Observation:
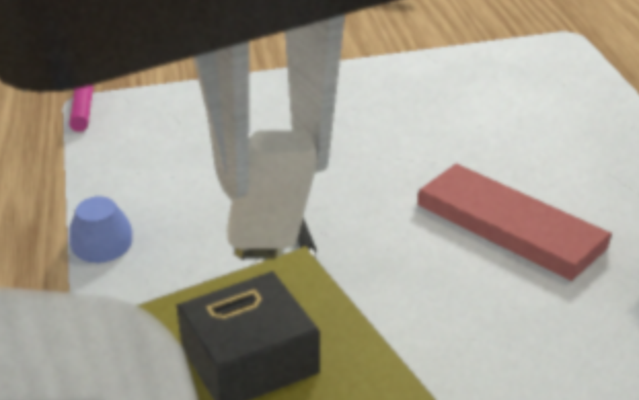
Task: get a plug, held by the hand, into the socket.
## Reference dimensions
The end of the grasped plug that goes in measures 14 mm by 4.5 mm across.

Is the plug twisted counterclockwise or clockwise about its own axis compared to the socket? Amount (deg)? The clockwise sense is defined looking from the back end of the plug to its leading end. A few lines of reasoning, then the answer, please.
Across its leading end, its midline runs from (233, 254) to (281, 253)
Matched to the socket, that would run from (235, 261) to (279, 246)
So it's rolled about 20° clockwise
=> Clockwise, 20 degrees
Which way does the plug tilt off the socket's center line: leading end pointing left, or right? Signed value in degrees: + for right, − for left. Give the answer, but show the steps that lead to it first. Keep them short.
Leading end at (257, 253)
50 mm back along its center line: (281, 142)
If it were straight, that would be at (250, 102)
The difference has a component of 28.2 px right
At about 4.05 px/mm, that's 28.2 / 4.05 = 7.0 mm
Its back end leans asin(7.0 / 50) = 8° that way, so its leading end points left
=> -8
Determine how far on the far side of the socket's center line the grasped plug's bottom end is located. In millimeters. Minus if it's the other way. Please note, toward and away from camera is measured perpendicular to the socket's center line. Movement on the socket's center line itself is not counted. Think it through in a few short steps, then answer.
Leading end at (257, 253), socket at (235, 305)
Gap along the axis ≈ 25.2 mm
Pushed straight in, it lands at (260, 317)
Its miss has a component of 13.1 px closer to the camera
Scale that way ≈ 2.25 px/mm
Offset = 13.1 / 2.25 = 5.8 mm
=> -5.8
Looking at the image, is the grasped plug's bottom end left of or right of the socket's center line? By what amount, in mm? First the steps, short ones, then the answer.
Leading end at (257, 253), socket at (235, 305)
Gap along the axis ≈ 25.2 mm
Pushed straight in, it lands at (260, 317)
Its miss has a component of 24.1 px right
Scale that way ≈ 3.28 px/mm
Offset = 24.1 / 3.28 = 7.3 mm
=> Right, 7.3 mm
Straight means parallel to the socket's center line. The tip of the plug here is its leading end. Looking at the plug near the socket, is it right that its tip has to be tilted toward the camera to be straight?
Yes
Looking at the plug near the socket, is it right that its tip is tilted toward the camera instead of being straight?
No
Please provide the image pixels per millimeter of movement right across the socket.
3.3
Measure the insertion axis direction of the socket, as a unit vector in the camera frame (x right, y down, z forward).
[0.08, 0.76, 0.64]
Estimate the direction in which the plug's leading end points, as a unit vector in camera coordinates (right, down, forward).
[-0.07, 0.54, 0.84]
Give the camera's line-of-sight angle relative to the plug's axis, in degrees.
34 degrees
